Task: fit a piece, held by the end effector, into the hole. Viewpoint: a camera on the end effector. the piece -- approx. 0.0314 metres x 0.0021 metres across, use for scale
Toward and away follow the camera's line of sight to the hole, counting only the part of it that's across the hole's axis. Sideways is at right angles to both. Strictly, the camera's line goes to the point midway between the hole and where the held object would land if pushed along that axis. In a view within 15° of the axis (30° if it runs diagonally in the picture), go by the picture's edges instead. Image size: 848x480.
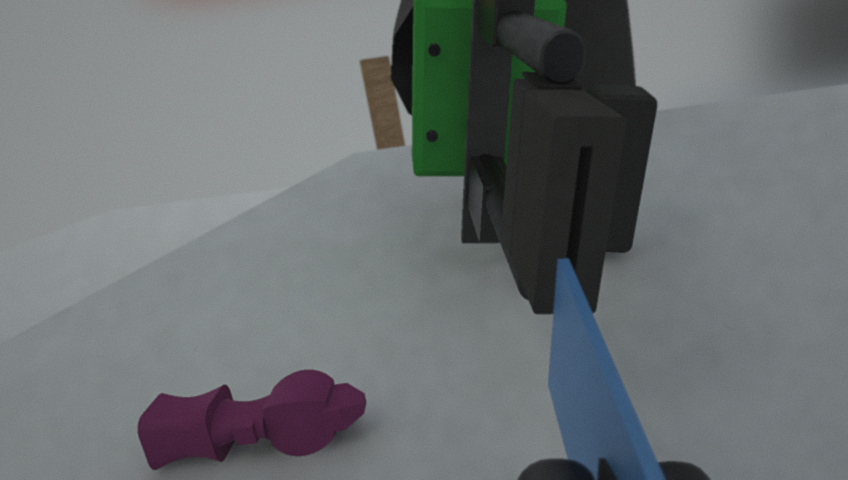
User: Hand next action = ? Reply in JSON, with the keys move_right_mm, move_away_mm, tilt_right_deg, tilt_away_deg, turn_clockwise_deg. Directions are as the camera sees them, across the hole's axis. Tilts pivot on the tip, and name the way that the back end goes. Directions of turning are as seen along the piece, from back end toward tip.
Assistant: {"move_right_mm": 13.6, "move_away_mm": -16.3, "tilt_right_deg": 4, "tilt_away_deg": 0, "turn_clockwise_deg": 3}

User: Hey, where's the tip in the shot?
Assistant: (557, 324)

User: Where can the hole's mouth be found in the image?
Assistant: (576, 222)

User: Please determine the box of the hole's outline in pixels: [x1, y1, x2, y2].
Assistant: [561, 146, 593, 290]

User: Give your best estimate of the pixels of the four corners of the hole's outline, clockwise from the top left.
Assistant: (580, 146), (593, 146), (572, 290), (561, 290)

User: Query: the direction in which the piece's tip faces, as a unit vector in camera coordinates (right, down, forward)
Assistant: [0.01, -0.44, 0.90]

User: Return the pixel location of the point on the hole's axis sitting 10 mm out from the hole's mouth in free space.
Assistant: (591, 243)

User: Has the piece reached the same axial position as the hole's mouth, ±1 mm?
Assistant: No

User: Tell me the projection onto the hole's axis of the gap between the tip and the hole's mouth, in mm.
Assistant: 5.1 mm

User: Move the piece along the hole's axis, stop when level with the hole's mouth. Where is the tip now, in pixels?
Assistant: (551, 311)

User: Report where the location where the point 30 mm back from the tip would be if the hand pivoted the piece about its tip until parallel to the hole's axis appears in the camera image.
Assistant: (602, 423)
